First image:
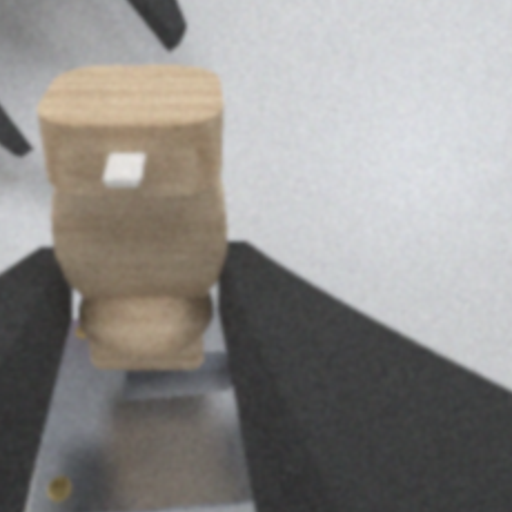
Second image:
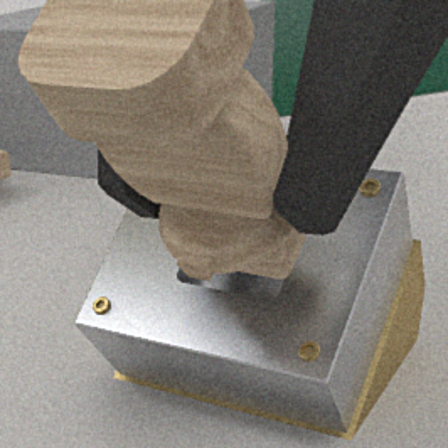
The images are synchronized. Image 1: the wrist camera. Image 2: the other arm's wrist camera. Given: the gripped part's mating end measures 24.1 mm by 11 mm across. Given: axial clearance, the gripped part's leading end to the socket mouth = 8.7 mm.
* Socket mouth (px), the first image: (177,374)
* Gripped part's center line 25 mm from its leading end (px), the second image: (204,172)
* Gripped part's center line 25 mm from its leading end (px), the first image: (143,260)
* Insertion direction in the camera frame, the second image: [0.34, 0.38, 0.86]
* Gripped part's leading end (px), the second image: (246,249)
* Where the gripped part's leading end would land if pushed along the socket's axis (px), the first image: (152,377)
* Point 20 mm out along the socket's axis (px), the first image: (169,309)
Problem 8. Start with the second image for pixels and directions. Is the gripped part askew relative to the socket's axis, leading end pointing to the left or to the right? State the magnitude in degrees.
Right, 3°
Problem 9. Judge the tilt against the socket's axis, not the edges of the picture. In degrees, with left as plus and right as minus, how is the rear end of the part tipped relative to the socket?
+3°
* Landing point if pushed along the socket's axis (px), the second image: (256,271)
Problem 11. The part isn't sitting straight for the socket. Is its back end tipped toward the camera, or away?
Away
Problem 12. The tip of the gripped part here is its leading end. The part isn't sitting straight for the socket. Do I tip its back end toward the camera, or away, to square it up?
Toward
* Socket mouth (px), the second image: (232,267)
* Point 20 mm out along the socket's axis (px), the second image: (206,214)
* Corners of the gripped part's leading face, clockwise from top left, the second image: (209,220), (307,236), (287,280), (189,261)
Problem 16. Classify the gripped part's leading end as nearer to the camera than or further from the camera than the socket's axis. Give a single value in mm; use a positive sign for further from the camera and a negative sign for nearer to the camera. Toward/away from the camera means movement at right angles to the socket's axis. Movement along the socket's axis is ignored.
-4
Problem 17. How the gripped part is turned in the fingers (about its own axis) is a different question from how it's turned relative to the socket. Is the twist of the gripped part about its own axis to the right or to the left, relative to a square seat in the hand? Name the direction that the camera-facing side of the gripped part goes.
Left
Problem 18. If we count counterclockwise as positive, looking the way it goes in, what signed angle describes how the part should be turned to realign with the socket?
3°
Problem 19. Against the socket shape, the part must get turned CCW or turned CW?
CCW
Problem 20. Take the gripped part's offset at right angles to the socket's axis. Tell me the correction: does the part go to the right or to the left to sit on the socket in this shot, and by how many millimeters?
To the left, 4 millimeters
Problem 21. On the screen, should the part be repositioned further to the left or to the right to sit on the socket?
It should be repositioned further to the left.
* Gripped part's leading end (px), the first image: (148,350)
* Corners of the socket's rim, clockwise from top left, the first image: (124,359), (227,350), (233,391), (122,401)
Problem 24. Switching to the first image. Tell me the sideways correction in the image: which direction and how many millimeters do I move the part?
Right, 6 mm
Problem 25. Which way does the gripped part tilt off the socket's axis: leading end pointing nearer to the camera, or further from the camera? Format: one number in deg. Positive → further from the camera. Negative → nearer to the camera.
1
